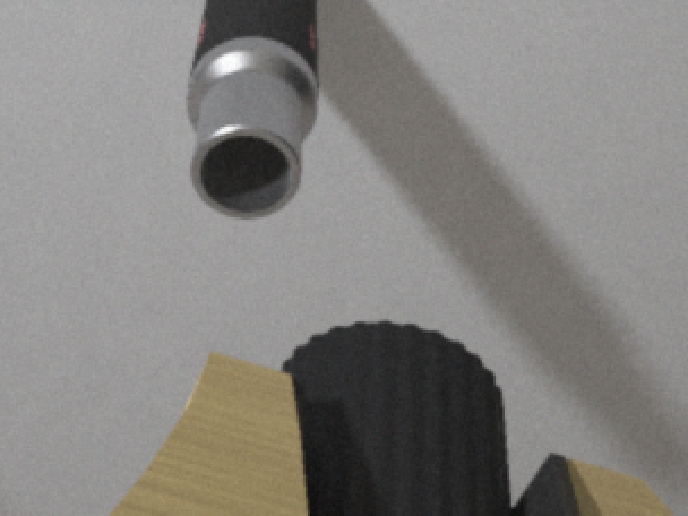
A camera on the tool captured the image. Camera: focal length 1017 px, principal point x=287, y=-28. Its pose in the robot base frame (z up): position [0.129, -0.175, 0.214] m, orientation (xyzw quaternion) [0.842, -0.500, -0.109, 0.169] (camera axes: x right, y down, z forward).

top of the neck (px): x=245, y=174
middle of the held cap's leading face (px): x=388, y=402
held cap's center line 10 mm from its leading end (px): x=384, y=506
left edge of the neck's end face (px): x=190, y=174
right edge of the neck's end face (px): x=301, y=174
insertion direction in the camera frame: [0.02, -0.39, 0.92]
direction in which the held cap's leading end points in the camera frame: [0.12, -0.47, 0.87]
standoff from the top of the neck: 44.5 mm
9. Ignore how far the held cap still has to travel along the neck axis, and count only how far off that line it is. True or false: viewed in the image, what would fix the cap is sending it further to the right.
False
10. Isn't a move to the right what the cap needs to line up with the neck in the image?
No
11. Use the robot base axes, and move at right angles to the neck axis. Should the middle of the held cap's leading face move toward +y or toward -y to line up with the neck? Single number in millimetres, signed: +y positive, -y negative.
10.3
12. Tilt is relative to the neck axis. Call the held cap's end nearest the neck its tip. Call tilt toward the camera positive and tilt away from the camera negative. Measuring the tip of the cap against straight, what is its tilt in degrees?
+5.3°
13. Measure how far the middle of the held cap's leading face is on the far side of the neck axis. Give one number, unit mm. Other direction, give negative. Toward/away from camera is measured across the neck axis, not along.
-6.4
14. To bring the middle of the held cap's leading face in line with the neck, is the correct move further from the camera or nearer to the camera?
further
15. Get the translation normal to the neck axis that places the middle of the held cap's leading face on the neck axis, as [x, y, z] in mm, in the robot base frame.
[-12.9, 10.3, 0.0]
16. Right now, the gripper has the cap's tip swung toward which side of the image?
Right
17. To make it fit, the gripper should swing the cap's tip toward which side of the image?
Left
